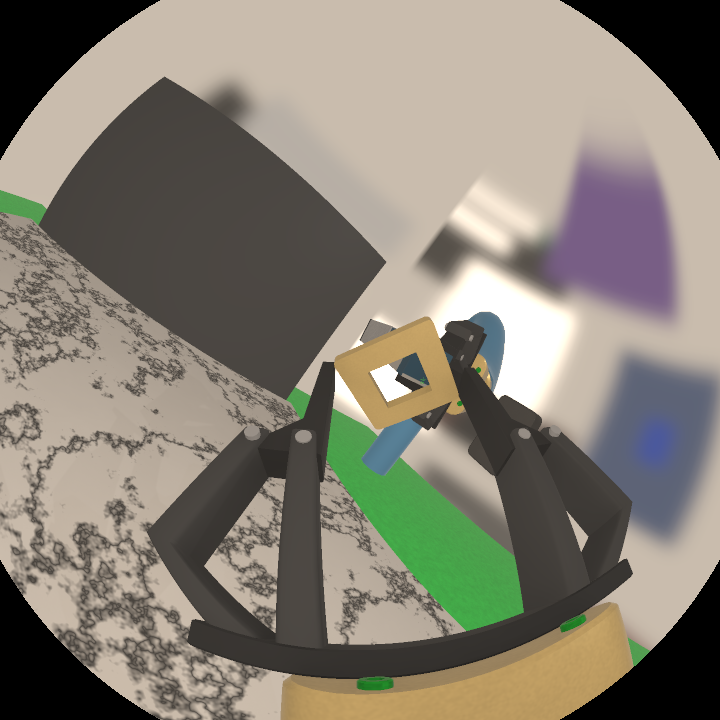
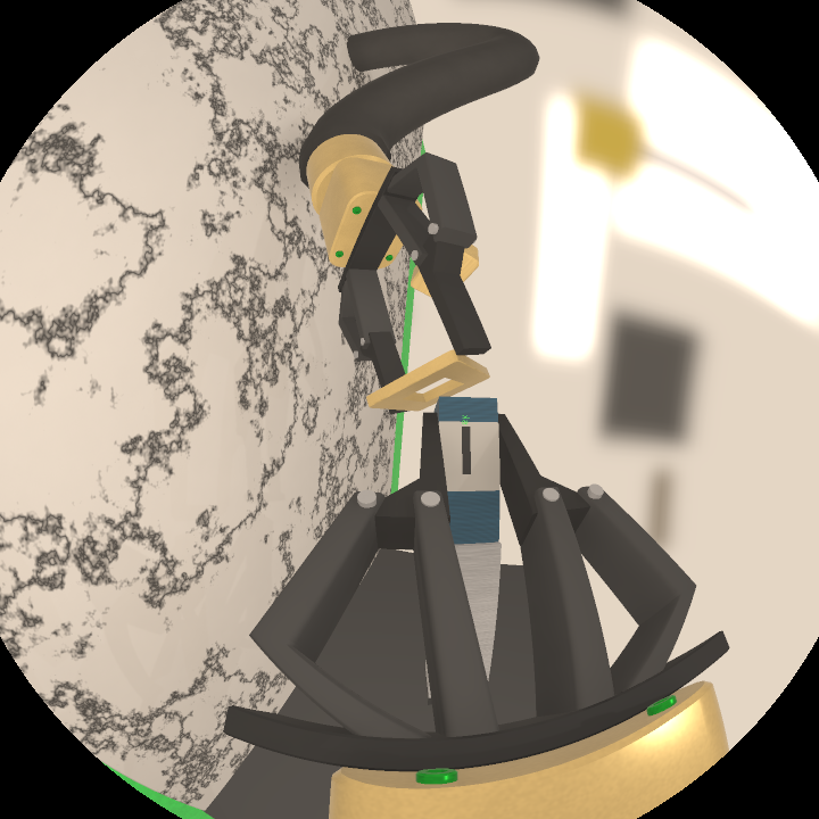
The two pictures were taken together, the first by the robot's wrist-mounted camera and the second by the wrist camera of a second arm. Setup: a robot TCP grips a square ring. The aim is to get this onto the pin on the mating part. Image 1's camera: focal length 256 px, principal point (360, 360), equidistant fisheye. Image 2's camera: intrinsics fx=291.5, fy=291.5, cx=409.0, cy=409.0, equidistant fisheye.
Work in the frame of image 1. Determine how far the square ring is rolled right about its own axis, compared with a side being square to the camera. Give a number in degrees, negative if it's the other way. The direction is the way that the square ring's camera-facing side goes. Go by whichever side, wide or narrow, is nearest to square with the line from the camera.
-11
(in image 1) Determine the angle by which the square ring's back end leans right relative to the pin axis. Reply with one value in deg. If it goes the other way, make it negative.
-9
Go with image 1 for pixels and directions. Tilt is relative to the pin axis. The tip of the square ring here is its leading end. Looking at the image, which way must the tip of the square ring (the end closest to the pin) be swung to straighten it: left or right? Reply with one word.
left
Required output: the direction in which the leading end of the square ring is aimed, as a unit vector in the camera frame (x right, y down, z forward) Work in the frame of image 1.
[0.00, -0.50, 0.87]
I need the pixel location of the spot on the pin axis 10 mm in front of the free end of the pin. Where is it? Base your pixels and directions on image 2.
(462, 380)
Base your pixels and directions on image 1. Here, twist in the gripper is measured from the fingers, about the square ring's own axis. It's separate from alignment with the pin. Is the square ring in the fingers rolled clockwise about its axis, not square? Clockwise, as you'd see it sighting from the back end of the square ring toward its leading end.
no
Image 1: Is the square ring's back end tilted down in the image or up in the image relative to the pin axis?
down
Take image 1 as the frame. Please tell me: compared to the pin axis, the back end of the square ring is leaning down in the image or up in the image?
down
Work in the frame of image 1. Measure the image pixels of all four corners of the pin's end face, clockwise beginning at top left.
(421, 337), (453, 356), (433, 391), (401, 375)
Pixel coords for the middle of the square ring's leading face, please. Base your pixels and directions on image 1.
(400, 376)
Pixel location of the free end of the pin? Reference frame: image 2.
(463, 404)
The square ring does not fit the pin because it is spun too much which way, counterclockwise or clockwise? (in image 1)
clockwise
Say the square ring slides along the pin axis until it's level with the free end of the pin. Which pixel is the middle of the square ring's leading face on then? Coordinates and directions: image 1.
(393, 370)
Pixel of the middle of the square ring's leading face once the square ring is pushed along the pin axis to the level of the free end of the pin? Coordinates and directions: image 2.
(434, 413)
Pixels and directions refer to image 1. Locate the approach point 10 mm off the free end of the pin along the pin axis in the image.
(436, 371)
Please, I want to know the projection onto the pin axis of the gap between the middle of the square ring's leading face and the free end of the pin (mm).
10.3
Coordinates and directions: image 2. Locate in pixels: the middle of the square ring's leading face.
(434, 391)
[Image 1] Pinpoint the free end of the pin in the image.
(428, 365)
